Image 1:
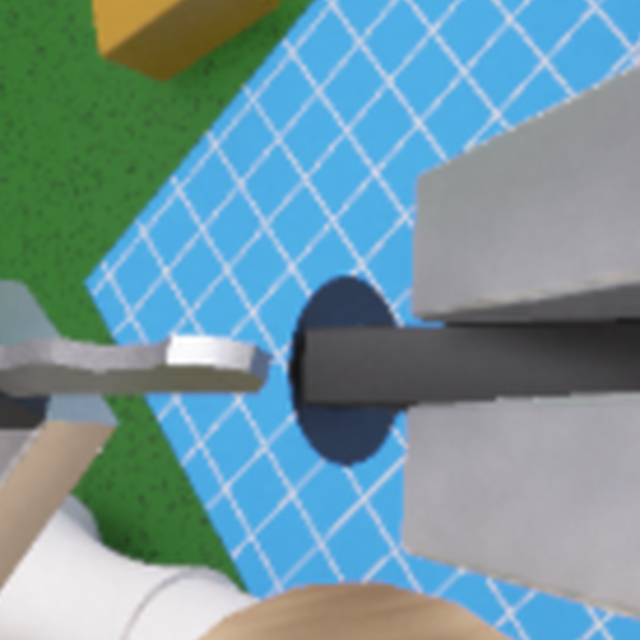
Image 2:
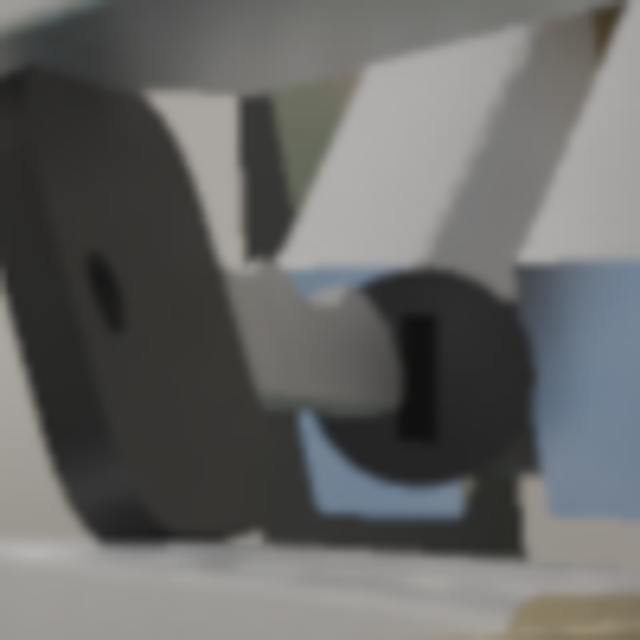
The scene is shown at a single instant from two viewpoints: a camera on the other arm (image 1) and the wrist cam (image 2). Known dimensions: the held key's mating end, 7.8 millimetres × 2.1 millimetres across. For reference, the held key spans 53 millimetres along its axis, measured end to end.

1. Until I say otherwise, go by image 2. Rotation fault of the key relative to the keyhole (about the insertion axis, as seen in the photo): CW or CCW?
CCW
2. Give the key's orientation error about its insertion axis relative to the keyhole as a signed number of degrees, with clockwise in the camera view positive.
-17°
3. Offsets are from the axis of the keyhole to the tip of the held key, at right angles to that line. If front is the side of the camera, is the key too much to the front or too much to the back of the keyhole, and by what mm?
Too much to the back, 0.8 mm.
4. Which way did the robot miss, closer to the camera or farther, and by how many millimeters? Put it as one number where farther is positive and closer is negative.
+0.8 mm
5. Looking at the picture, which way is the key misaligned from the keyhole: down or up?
Up
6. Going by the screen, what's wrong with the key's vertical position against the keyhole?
It's high
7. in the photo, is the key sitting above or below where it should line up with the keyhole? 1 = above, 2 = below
1
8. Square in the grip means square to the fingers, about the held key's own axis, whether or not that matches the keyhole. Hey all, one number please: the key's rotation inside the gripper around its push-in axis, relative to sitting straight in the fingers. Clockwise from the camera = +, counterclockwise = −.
-17°
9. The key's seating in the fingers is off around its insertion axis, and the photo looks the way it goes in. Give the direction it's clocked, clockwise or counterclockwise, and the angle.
counterclockwise, 17°
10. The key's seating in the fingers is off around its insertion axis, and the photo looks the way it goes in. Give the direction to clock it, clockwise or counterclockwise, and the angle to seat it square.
clockwise, 17°
